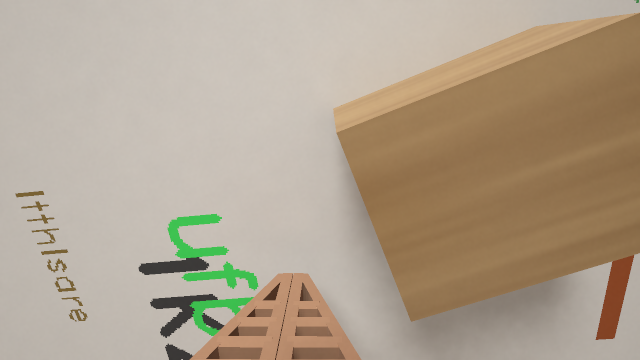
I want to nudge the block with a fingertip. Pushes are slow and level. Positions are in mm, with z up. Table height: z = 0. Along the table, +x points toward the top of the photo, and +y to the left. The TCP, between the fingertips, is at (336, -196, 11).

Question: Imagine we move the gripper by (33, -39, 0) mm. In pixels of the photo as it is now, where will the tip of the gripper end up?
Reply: (436, 183)

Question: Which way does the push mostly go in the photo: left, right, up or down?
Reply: right

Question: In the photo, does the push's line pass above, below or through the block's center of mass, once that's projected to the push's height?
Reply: Through it

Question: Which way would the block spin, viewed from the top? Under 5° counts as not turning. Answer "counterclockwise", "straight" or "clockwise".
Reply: straight
